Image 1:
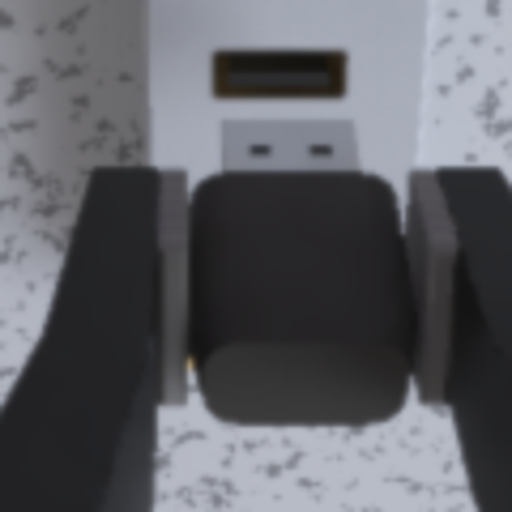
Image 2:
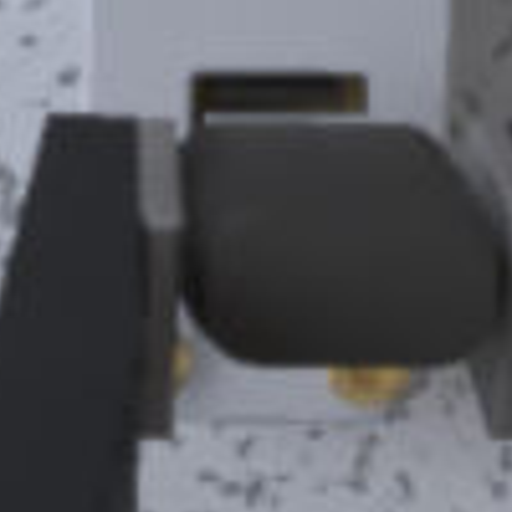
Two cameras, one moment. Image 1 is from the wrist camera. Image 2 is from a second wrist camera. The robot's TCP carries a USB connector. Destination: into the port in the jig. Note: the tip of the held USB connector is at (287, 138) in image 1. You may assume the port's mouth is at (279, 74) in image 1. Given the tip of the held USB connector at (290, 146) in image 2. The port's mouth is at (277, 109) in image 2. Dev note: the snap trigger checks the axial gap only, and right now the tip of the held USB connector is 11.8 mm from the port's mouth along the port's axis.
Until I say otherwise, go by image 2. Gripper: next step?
It's lined up and straight, so push it straight in.
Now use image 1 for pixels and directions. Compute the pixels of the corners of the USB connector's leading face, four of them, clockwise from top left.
(220, 116), (354, 117), (352, 160), (220, 159)
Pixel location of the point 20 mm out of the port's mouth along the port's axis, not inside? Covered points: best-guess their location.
(289, 189)
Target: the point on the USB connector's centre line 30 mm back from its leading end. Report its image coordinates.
(303, 345)
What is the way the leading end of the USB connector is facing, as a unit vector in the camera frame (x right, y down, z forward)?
[0.01, -0.55, 0.83]
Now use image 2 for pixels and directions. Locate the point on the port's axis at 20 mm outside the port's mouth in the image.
(303, 174)
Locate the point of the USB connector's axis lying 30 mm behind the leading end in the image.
(341, 271)
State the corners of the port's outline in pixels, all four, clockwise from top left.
(192, 72), (364, 75), (361, 145), (190, 142)
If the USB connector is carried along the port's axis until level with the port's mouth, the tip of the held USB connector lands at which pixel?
(275, 110)
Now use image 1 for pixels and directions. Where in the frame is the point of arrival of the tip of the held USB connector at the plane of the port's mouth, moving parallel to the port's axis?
(281, 74)
